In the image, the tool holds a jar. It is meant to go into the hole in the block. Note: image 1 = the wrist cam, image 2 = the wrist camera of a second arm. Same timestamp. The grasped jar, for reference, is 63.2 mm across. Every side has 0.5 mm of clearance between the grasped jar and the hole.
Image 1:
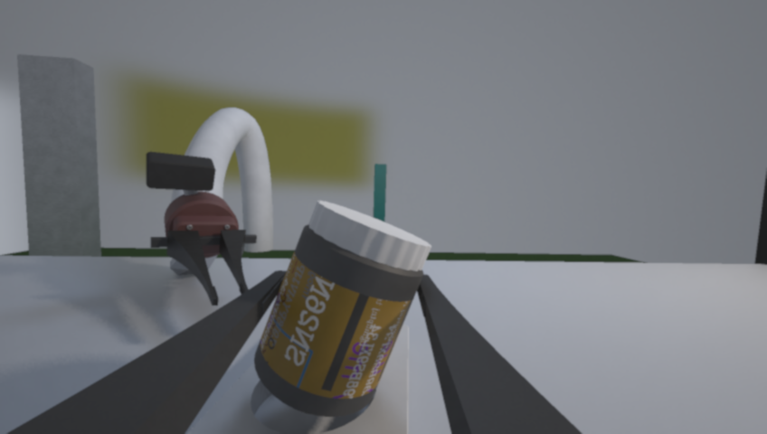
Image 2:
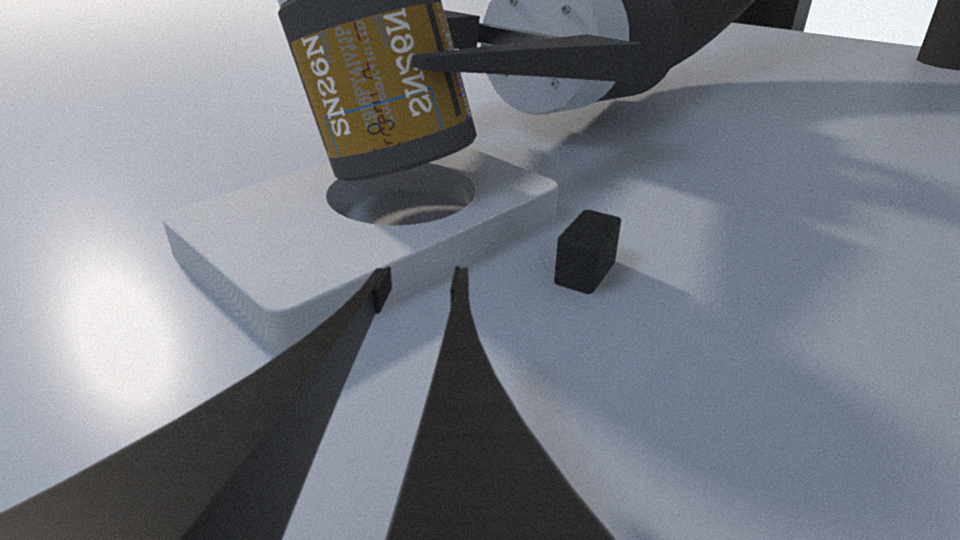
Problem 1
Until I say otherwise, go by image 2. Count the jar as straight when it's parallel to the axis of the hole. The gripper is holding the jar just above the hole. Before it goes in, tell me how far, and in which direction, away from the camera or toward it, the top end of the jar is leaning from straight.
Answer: 15 degrees, away from the camera

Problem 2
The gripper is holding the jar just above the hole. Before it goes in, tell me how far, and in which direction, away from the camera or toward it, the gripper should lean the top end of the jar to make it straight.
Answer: 15 degrees, toward the camera

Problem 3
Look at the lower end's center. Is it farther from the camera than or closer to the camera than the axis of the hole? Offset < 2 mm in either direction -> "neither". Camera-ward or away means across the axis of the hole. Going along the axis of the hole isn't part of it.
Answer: Farther

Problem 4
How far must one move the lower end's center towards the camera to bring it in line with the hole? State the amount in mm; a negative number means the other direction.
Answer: 4.5

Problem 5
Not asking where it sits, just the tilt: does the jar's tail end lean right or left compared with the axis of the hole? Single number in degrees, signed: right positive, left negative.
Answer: -14

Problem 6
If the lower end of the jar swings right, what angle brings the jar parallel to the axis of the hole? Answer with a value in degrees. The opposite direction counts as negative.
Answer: -14
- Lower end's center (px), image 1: (316, 369)
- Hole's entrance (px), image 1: (316, 385)
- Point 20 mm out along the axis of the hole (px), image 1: (317, 349)
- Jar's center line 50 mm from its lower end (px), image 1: (352, 280)
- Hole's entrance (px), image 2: (401, 190)
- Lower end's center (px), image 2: (407, 158)
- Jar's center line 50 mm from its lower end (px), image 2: (370, 39)
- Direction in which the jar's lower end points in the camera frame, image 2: [0.26, 0.91, 0.32]
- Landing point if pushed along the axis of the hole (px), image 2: (408, 185)
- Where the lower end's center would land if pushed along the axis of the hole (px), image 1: (316, 392)

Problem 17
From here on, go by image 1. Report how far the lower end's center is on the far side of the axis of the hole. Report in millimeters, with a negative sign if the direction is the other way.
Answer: -5.5

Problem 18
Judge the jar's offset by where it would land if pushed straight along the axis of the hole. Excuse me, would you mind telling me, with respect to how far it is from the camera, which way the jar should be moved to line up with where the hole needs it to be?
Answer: Farther from the camera
